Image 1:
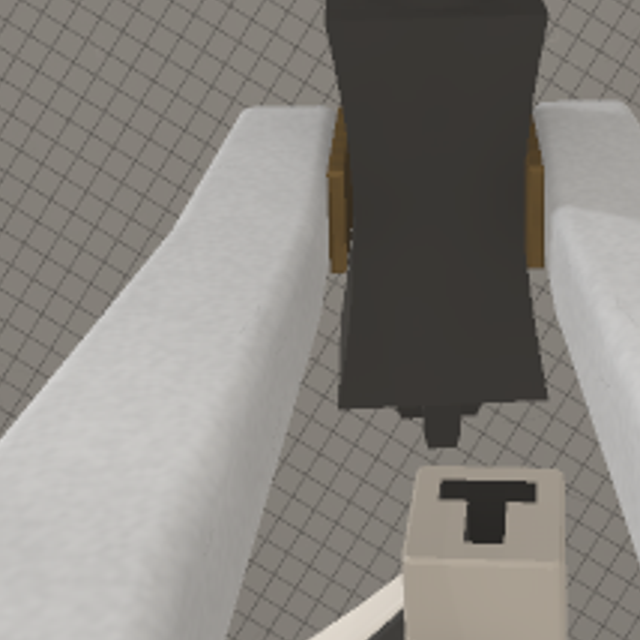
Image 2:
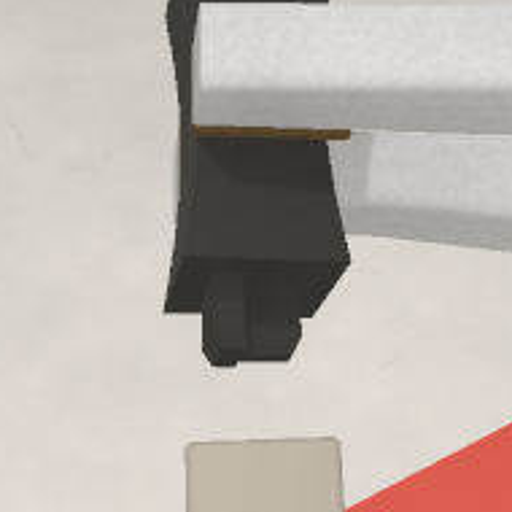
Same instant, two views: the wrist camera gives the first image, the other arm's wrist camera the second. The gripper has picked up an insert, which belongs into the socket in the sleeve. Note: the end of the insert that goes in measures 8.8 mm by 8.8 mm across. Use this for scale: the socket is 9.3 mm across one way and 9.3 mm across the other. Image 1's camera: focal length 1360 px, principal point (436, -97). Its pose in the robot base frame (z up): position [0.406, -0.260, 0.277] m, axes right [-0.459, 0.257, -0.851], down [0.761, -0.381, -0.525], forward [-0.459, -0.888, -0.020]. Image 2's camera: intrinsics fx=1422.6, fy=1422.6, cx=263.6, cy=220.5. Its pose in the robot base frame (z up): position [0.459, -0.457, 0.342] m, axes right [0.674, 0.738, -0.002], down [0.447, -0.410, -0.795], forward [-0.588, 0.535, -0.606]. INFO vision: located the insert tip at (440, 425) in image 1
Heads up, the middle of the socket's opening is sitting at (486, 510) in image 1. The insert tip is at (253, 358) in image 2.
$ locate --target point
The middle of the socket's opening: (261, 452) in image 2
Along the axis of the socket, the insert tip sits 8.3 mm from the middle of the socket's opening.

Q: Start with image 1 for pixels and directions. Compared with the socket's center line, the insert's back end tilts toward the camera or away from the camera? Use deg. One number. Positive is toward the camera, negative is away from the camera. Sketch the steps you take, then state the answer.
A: If it were straight, the insert would be seen about 58° from end-on
It's seen about 57° from end-on
Its back end leans 58 - 57 = 1° toward the camera, so its tip points away from the camera
=> 1
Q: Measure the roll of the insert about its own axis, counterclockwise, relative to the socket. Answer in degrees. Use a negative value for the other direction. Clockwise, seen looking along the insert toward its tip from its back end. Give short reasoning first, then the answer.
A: Across its tip, its midline runs from (402, 427) to (477, 423)
Matched to the socket, that would run from (402, 423) to (478, 426)
So it's rolled about 8° counterclockwise
=> 8
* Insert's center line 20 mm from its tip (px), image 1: (436, 224)
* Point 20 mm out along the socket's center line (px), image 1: (480, 311)
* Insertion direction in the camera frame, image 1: [0.03, 0.98, 0.19]
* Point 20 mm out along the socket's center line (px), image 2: (252, 256)
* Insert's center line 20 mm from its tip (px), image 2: (250, 166)
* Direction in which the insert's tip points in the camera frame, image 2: [0.02, 0.94, -0.35]
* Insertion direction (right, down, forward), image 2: [0.04, 0.94, -0.33]
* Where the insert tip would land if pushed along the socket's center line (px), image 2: (257, 445)
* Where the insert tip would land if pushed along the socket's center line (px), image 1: (443, 506)
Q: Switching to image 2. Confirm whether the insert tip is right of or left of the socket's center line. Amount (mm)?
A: 0.3 mm left
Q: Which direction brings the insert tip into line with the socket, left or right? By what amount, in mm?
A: 0.3 mm right
